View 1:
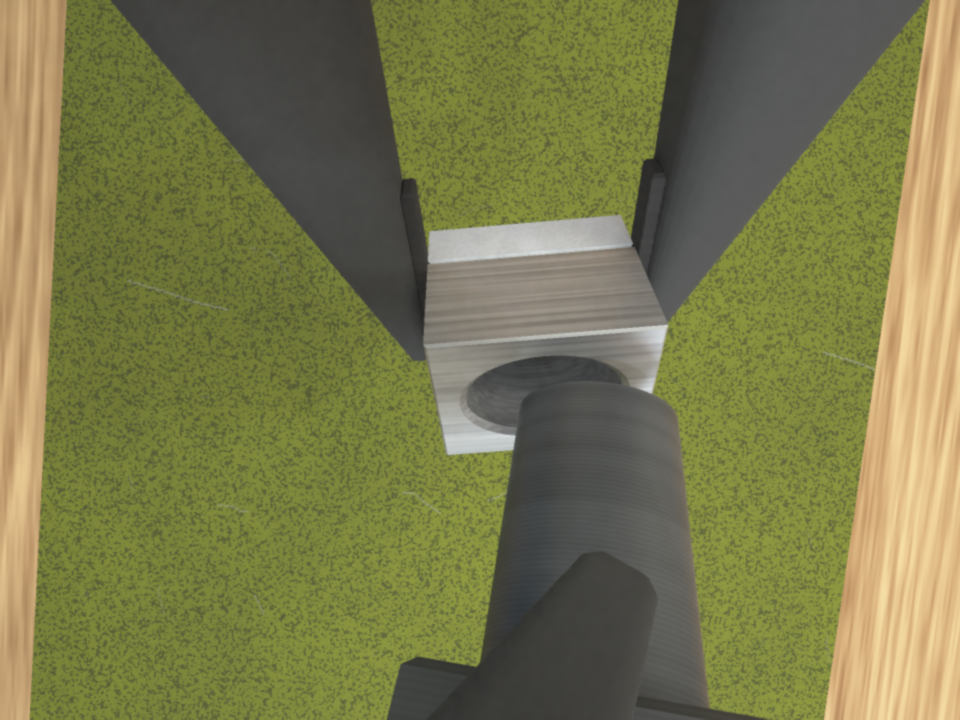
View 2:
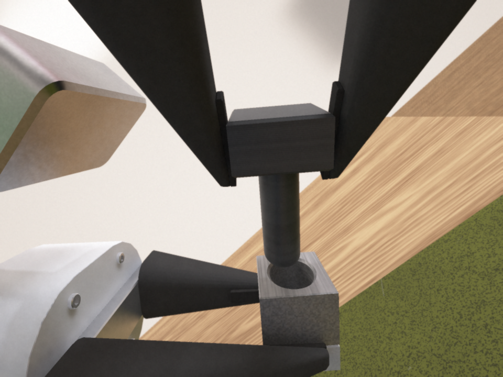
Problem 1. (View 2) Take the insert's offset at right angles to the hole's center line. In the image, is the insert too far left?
Yes
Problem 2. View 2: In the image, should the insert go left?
No
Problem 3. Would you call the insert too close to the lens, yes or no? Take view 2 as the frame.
No
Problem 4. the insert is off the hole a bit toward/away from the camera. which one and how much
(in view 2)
away, 6.5 mm
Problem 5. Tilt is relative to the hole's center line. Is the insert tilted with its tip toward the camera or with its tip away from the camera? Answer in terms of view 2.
It's tilted 12° with its tip away from the camera.
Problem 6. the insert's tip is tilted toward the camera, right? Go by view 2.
no
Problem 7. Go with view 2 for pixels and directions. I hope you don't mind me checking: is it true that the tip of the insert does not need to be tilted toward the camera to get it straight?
No
